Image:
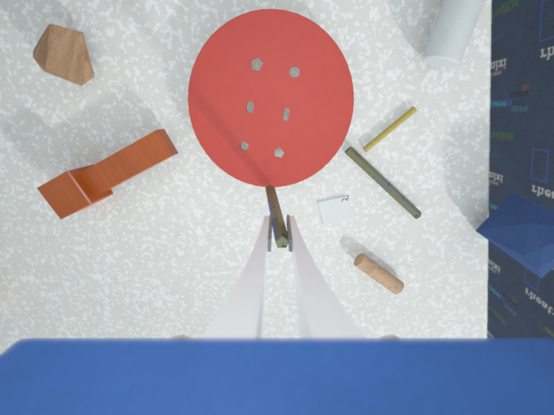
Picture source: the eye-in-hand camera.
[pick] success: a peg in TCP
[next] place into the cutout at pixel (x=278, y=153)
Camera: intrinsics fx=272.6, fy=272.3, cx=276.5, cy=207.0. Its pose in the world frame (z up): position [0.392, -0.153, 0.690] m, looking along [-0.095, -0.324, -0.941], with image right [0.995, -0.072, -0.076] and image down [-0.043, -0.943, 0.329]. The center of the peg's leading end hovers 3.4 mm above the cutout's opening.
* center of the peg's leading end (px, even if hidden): [269, 188]
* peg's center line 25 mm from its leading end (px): [272, 201]
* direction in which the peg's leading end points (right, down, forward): [-0.10, -0.39, 0.92]
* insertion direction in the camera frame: [0.08, -0.33, 0.94]
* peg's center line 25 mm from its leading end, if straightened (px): [266, 198]
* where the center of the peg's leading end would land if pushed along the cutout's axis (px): [270, 187]
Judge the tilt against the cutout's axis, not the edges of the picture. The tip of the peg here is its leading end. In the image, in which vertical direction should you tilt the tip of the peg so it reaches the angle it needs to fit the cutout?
Down
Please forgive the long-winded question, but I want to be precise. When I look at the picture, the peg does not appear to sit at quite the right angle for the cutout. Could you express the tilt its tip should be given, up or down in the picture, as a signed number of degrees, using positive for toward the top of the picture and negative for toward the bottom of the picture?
-4°
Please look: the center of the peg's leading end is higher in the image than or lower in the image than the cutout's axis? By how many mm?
26.4 mm lower
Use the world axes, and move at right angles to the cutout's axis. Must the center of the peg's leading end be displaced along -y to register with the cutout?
no
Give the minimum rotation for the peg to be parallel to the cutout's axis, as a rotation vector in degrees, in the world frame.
[-5, -10, 0]
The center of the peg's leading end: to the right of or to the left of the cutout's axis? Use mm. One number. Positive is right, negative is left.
-6.4
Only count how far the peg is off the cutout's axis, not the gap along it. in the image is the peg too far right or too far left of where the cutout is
too far left
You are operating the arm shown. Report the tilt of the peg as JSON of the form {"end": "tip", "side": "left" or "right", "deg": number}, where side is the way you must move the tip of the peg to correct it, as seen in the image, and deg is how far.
{"end": "tip", "side": "right", "deg": 10}
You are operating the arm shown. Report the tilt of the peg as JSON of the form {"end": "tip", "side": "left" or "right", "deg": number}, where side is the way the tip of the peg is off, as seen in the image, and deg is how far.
{"end": "tip", "side": "left", "deg": 10}
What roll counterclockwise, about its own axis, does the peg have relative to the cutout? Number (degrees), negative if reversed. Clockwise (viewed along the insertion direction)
11
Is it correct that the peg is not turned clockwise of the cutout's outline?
Yes
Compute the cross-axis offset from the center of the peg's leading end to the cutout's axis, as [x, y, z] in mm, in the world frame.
[8.3, 25.9, 0.0]
